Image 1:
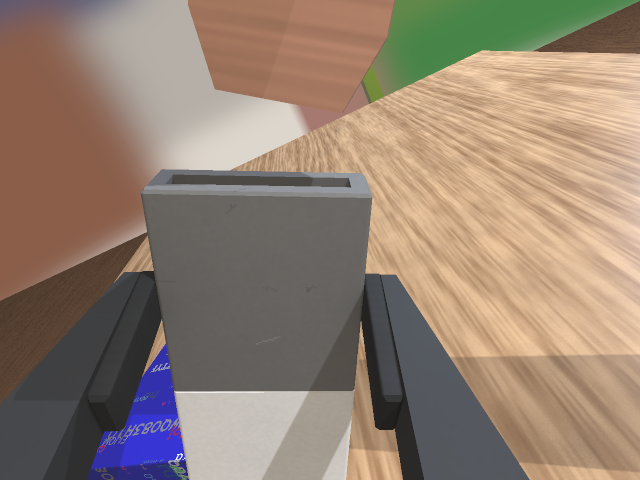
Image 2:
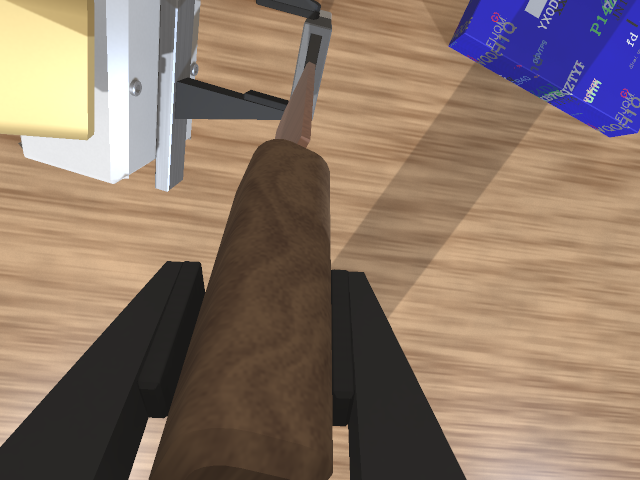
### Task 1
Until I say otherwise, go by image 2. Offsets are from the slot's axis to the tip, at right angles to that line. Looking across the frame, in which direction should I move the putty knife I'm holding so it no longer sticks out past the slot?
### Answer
To the right.
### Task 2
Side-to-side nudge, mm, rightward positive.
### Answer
2.9 mm
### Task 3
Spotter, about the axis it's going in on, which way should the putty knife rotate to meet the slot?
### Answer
Counterclockwise
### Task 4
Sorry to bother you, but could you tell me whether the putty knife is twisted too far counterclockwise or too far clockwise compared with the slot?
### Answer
Clockwise
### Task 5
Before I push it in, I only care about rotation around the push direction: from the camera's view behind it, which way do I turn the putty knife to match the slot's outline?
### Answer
Counterclockwise
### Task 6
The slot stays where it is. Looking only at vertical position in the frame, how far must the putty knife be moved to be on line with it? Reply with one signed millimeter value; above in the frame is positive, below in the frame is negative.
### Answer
+1.9 mm
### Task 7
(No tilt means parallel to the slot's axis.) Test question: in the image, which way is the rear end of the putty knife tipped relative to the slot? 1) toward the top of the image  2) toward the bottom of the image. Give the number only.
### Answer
2
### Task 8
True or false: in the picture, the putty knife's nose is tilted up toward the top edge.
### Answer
True
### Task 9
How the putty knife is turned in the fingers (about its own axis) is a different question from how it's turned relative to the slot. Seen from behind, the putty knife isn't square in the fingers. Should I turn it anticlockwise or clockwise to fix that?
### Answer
anticlockwise
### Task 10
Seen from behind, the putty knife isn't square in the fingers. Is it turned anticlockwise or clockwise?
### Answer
clockwise
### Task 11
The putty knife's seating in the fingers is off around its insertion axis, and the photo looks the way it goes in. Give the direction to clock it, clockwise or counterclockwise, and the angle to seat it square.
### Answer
counterclockwise, 23°
